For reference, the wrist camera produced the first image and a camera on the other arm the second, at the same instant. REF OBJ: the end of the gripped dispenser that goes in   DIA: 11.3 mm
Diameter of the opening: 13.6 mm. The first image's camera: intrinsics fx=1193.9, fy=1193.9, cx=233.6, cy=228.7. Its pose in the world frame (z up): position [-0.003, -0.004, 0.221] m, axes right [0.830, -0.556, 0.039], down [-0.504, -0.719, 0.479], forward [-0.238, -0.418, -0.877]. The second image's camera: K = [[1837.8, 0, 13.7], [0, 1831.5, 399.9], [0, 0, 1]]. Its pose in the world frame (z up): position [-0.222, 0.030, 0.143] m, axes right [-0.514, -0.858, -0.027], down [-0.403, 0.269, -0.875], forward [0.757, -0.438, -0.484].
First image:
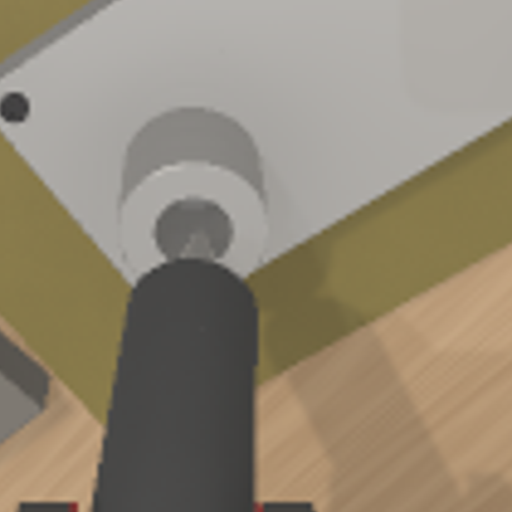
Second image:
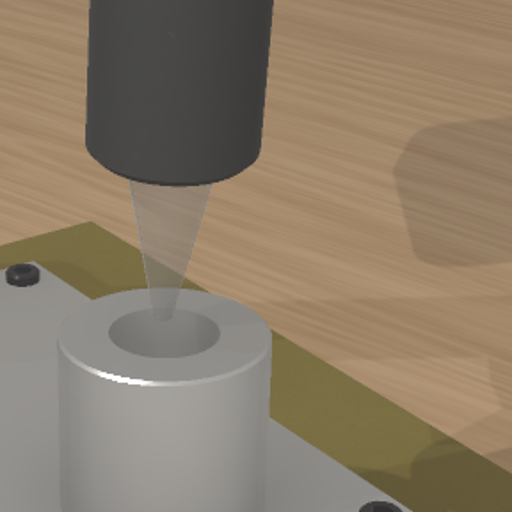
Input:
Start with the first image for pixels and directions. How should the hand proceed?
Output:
Tilt the gripped dispenser's back end 4° right and 2° to the near side, pivoting on its tip. Shift the gripped dispenser 1.1 mm left. Then push it straight in.
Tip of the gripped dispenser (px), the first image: (199, 236)
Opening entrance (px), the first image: (193, 232)
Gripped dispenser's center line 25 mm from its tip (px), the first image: (191, 320)
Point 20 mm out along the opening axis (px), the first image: (194, 294)
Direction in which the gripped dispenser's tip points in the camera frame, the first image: [0.03, -0.51, 0.86]
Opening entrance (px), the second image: (164, 332)
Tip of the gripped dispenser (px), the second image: (162, 316)
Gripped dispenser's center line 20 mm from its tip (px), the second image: (171, 168)
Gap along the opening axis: 1.6 mm
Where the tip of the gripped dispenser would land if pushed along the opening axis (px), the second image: (162, 328)
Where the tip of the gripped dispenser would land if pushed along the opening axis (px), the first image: (199, 231)
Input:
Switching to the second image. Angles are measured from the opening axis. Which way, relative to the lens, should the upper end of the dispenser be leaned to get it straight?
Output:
Away from the lens
